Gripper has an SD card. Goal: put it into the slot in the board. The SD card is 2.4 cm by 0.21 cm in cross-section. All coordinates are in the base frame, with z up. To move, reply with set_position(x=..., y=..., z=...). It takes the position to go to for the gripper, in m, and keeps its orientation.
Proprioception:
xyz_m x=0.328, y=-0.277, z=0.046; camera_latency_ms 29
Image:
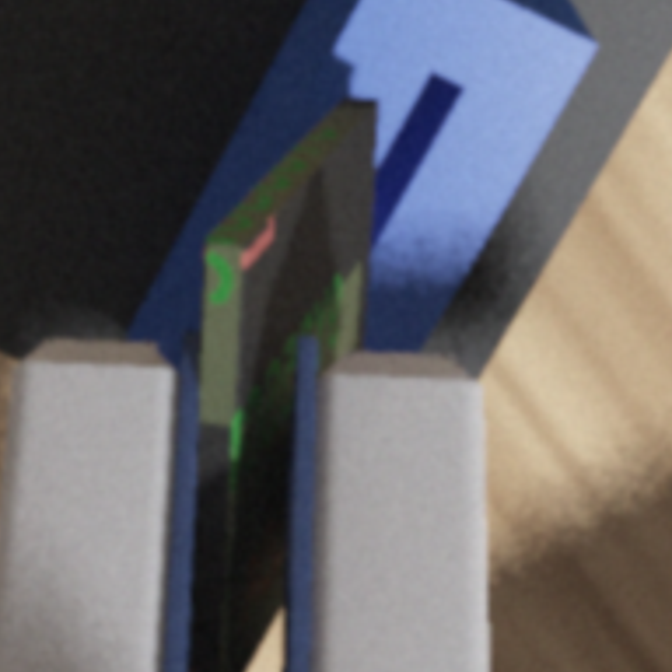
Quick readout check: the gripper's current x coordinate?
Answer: 0.328 m

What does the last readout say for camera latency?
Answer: 29 ms
